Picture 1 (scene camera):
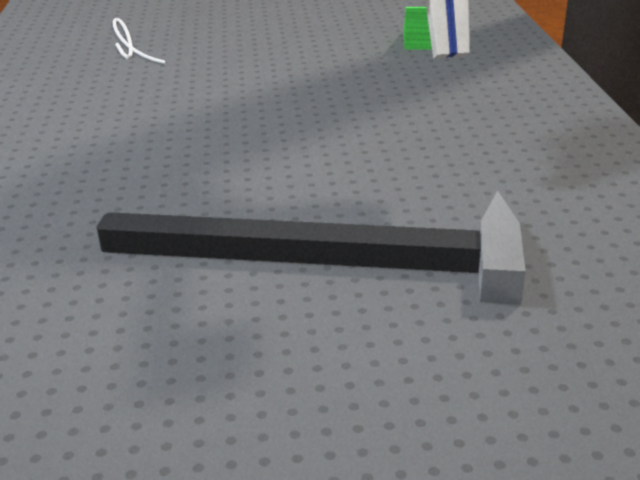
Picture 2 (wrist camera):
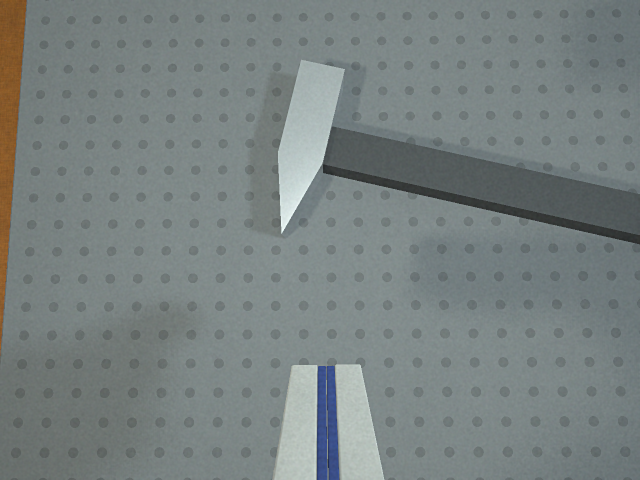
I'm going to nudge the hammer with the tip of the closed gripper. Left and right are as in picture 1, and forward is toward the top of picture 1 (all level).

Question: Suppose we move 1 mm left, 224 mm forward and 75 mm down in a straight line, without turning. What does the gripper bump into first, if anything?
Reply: The plastic wedge
